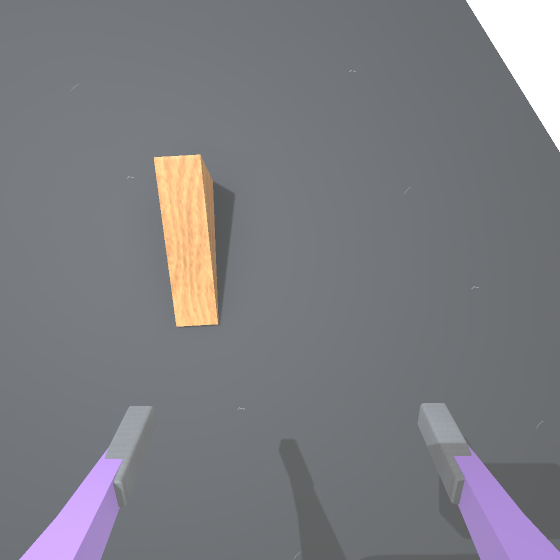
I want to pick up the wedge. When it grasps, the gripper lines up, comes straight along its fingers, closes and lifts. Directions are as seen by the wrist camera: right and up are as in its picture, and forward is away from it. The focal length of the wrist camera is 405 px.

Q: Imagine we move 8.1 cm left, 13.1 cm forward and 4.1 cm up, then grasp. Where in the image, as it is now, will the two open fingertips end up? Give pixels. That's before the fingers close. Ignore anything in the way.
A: [95, 289] and [232, 288]

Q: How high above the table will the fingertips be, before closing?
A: 0.7 cm

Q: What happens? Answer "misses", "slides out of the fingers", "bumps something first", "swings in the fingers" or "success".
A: success

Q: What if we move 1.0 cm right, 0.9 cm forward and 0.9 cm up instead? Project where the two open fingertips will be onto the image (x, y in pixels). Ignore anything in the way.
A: [190, 384] and [437, 381]

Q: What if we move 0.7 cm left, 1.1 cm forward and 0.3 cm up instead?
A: [145, 399] and [390, 396]

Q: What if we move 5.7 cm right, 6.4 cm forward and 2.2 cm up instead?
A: [305, 330] and [487, 328]
